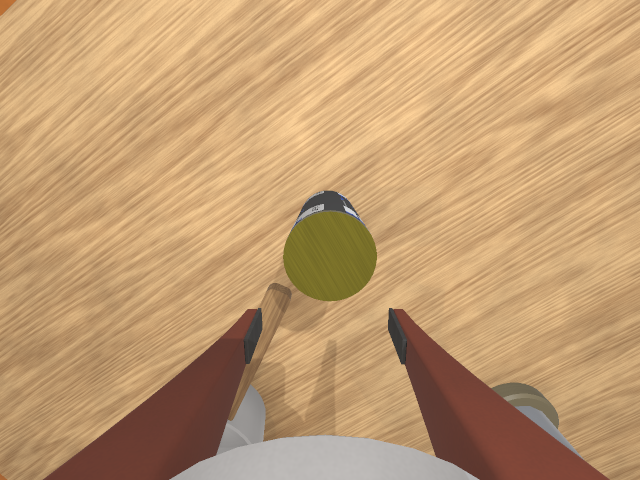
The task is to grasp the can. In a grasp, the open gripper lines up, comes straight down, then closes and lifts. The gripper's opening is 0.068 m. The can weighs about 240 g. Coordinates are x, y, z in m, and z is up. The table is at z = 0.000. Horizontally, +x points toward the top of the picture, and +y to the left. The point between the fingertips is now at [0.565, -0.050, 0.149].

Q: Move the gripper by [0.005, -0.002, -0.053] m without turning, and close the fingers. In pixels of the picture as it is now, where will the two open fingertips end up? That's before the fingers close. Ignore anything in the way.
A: [280, 274] and [376, 274]

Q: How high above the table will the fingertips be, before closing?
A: 0.096 m

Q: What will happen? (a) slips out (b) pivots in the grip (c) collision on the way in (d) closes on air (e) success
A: a
